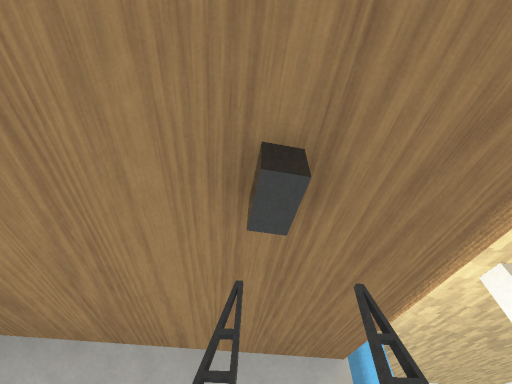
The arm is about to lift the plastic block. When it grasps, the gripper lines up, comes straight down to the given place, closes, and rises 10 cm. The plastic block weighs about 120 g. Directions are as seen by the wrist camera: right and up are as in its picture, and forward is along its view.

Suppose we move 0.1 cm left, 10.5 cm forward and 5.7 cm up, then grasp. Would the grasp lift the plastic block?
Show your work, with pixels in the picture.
Open fingertips: [247, 183] and [308, 184]
Their height above the table: 1.1 cm
Way in: clear.
The fingers overlap it by 3.1 cm from their tips.
Width at the pads: 4.1 cm
Once gripped, the pads press on it about 10° from head-on.
Weight: about 120 g
Center of mass: [274, 190], 0.1 cm horizontally from the middle of where it's gripped
The pads can hold that.
Answer: Yes.
